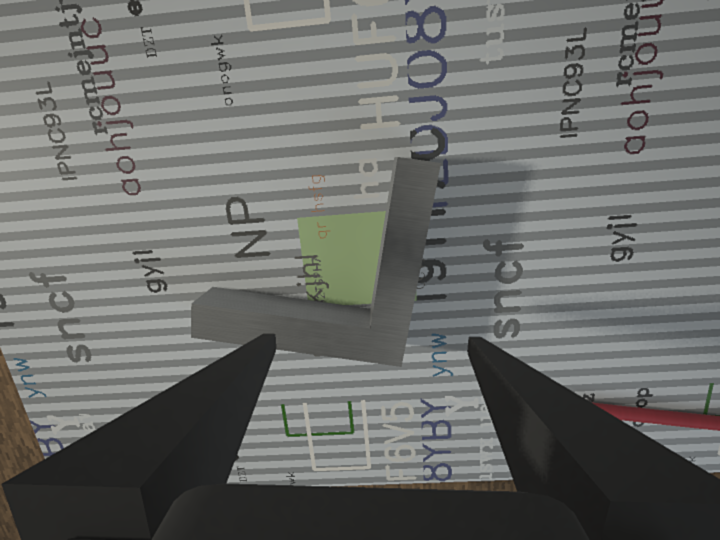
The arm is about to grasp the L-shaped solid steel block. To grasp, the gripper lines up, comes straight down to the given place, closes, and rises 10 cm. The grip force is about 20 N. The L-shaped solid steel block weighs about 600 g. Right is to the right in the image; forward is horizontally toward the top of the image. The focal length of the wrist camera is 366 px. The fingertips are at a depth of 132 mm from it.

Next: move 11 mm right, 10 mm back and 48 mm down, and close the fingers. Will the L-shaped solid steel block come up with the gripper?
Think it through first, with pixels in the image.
Open fingertips: [322, 314] and [463, 316]
Their height above the table: 14 mm
Way in: a finger hits the L-shaped solid steel block at [320, 328].
Answer: No.
